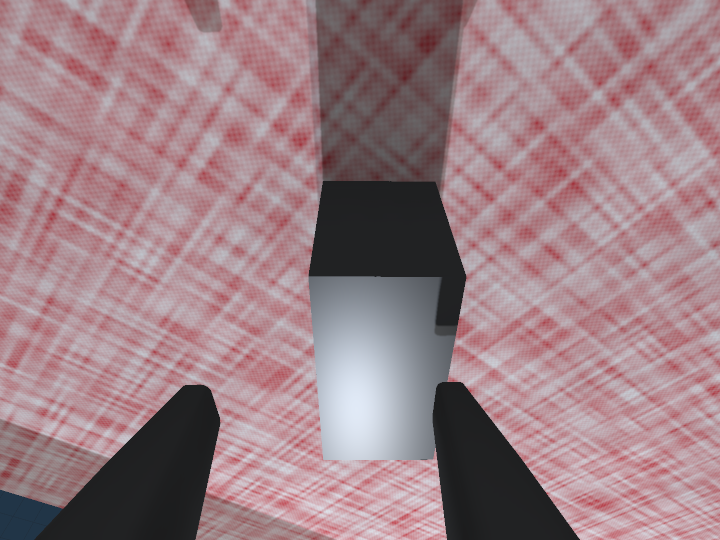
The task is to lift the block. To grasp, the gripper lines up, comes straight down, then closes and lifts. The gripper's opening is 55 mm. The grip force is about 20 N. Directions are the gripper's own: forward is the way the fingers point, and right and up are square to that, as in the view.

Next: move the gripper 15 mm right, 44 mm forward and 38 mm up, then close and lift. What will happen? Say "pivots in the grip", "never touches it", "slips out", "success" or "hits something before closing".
success
